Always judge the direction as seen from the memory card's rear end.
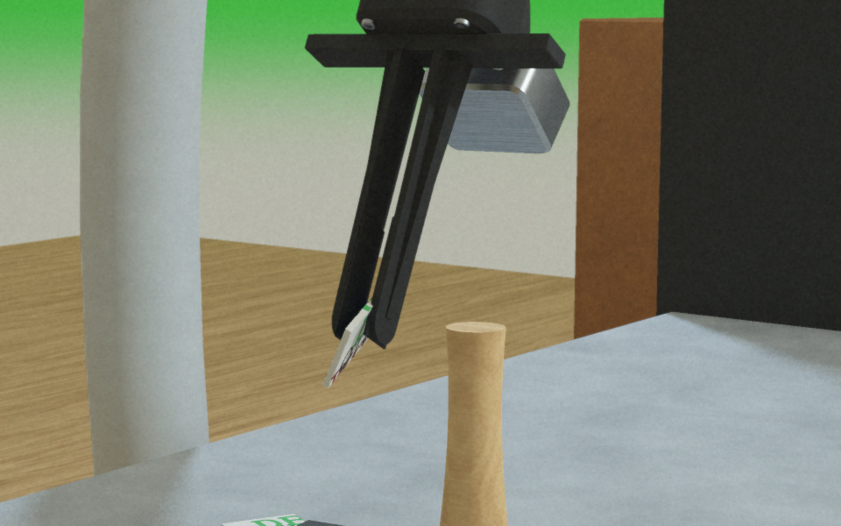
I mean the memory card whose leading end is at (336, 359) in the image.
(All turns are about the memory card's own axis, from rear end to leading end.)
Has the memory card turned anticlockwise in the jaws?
Yes
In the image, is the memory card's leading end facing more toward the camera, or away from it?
Toward
